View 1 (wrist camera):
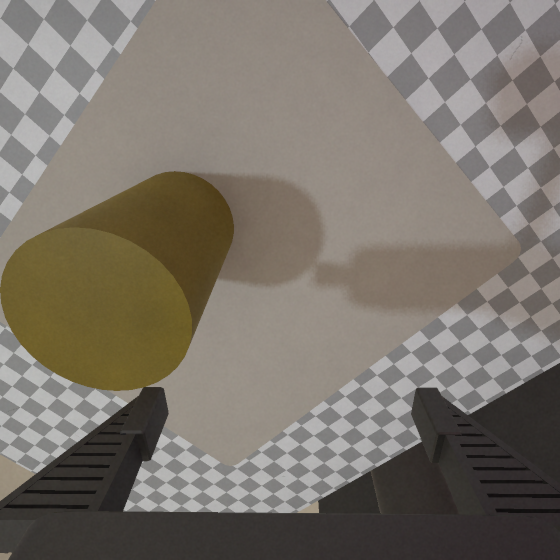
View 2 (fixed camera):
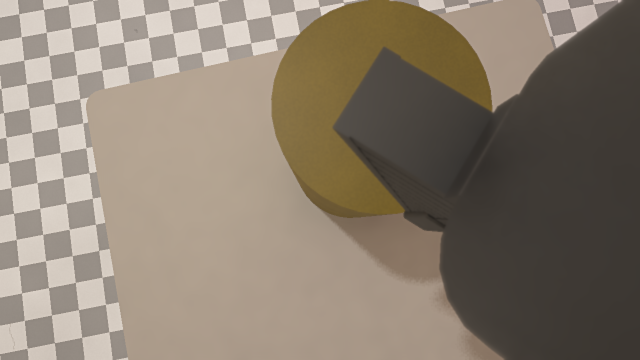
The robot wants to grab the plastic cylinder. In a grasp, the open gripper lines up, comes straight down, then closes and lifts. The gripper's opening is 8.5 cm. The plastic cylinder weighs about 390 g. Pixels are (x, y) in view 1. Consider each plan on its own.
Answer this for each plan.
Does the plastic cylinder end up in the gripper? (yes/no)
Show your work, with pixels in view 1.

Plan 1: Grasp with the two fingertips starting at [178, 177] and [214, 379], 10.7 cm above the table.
Way in: clear.
The fingers overlap it by 0.9 cm from their tips.
They meet a corner or a slope.
That's too steep for friction to hold.
Answer: no

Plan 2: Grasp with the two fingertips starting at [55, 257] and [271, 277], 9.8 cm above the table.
Way in: a finger hits the plastic cylinder at [10, 289].
Answer: no

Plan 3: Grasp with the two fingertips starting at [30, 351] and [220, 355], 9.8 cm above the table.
Way in: clear.
The fingers overlap it by 1.8 cm from their tips.
They meet a corner or a slope.
That's too steep for friction to hold.
Answer: no

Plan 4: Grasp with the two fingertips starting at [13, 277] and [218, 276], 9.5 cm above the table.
Way in: clear.
The fingers overlap it by 2.1 cm from their tips.
Width at the pads: 6.8 cm
Once gripped, the pads press on it about 5° from head-on.
Weight: about 390 g
Center of mass: [151, 258], 0.7 cm horizontally from the middle of where it's gripped
The pads can hold that.
Answer: yes

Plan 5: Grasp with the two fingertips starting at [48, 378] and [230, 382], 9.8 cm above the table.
Way in: clear.
Between the pads: nothing. They close 0.5 cm to the side of it.
Answer: no

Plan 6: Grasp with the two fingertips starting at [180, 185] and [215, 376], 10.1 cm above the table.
Way in: clear.
The fingers overlap it by 1.5 cm from their tips.
They meet a corner or a slope.
That's too steep for friction to hold.
Answer: no
